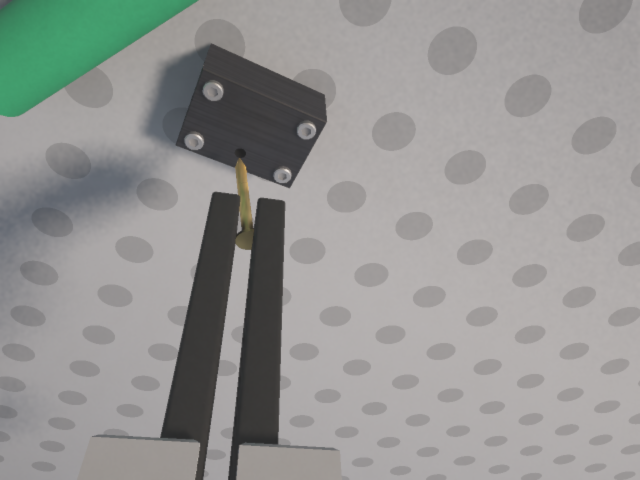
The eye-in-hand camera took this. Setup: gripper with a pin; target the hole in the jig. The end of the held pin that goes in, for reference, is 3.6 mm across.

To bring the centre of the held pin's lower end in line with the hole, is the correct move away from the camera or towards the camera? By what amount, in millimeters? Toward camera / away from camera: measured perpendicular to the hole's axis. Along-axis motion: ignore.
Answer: 3.7 mm away
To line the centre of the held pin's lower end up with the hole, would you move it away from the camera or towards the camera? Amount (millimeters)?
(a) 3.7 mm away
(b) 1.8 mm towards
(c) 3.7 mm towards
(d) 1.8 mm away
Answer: a
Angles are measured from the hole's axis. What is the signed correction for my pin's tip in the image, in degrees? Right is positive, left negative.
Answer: 9°
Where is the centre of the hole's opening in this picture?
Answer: (240, 153)
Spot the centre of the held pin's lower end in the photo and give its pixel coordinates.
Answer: (239, 158)
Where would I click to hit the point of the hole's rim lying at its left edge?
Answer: (234, 152)
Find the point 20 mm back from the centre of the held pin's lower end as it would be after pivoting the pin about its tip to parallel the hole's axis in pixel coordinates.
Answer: (233, 193)
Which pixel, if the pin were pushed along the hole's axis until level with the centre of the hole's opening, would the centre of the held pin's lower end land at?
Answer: (241, 144)
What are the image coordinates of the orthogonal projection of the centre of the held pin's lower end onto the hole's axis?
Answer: (238, 167)
